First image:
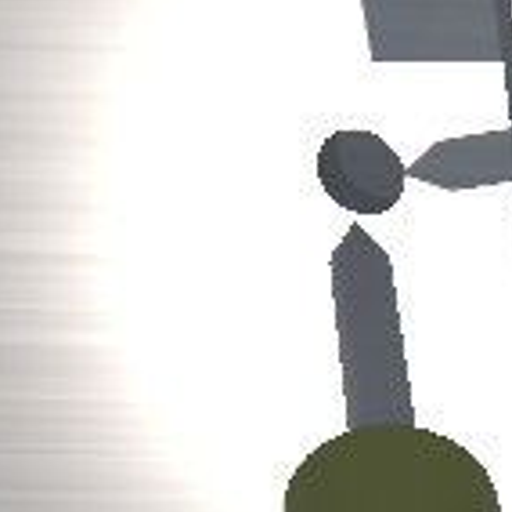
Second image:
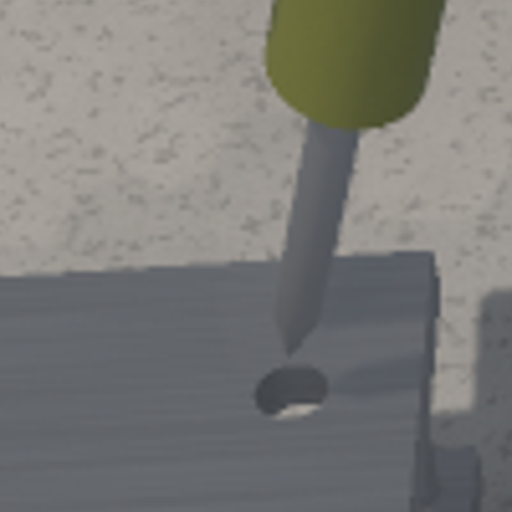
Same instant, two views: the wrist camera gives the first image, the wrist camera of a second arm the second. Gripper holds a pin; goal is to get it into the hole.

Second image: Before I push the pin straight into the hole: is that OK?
No. Tilt the pin's back end 14° left and 15° farther from the camera, pivoting on its leading end. Shift the pin 2 mm farther from the camera. Then guide it straight in.
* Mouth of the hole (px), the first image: [360, 172]
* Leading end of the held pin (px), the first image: [355, 226]
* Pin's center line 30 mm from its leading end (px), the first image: [382, 432]
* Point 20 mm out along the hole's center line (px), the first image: [273, 250]
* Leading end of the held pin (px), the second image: [288, 352]
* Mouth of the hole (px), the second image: [291, 391]
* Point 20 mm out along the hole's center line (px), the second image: [246, 226]
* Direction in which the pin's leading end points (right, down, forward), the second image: [-0.26, 0.52, 0.81]
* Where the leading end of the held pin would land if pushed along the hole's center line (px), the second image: [303, 407]
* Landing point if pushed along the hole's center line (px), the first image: [382, 200]
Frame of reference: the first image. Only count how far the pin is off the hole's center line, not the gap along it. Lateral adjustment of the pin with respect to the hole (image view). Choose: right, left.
Left
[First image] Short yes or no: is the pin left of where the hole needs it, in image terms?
No
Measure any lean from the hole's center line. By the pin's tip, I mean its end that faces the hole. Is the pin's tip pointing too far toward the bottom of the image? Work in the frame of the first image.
No
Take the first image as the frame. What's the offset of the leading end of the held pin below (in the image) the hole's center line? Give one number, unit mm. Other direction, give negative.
2
